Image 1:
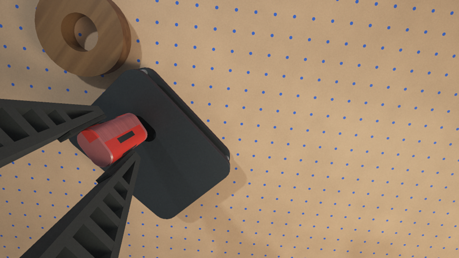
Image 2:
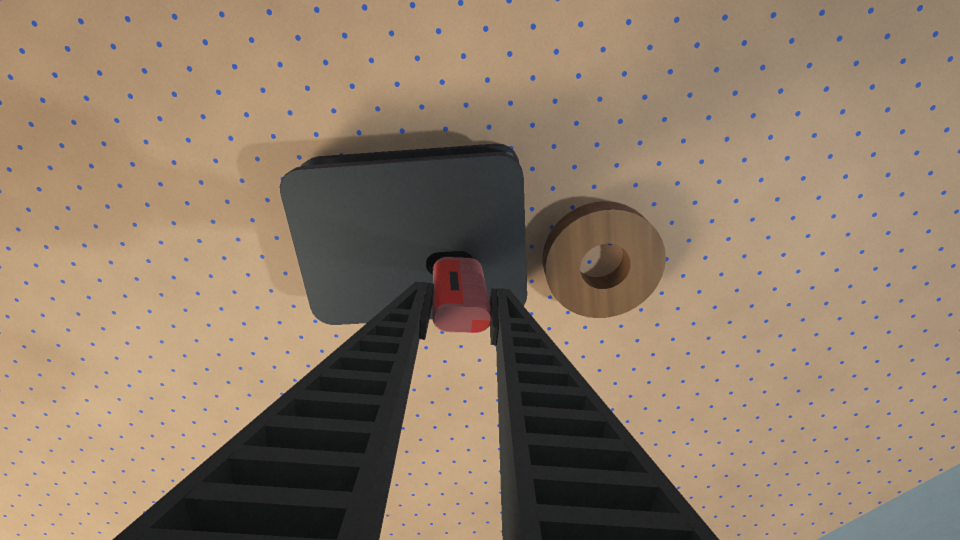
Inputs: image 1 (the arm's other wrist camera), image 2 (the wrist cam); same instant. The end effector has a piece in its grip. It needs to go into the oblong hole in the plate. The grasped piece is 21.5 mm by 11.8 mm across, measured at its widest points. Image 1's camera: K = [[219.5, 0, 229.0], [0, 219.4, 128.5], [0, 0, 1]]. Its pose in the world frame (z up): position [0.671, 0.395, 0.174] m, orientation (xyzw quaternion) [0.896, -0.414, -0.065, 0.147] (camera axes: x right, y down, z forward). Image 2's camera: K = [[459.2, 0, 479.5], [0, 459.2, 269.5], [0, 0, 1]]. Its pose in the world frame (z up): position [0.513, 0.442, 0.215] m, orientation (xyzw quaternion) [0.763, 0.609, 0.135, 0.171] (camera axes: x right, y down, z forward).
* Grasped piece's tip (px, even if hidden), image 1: (134, 127)
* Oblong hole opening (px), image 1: (142, 128)
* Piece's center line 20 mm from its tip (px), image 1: (119, 135)
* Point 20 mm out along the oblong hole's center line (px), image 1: (130, 139)
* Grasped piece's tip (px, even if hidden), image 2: (457, 269)
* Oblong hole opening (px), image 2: (449, 264)
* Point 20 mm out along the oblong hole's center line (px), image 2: (446, 284)
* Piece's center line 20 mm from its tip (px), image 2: (459, 290)
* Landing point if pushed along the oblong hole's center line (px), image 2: (458, 263)
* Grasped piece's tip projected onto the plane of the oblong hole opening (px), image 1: (138, 124)
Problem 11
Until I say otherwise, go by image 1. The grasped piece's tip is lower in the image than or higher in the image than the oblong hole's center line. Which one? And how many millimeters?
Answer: 3.0 mm higher
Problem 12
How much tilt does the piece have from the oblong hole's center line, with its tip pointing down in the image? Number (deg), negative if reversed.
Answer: 4
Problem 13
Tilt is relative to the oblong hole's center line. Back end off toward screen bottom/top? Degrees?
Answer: Toward screen top, 4°
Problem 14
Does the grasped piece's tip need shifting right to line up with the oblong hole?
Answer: Yes
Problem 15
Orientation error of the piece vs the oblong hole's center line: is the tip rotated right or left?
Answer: Right
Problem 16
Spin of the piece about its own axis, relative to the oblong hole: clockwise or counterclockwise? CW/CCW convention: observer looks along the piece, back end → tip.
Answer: Clockwise
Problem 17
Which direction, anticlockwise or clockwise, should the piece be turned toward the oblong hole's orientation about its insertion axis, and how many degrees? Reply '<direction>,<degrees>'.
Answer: anticlockwise,9
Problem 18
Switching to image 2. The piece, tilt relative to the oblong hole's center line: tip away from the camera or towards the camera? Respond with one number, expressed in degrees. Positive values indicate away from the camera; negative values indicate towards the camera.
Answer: 1
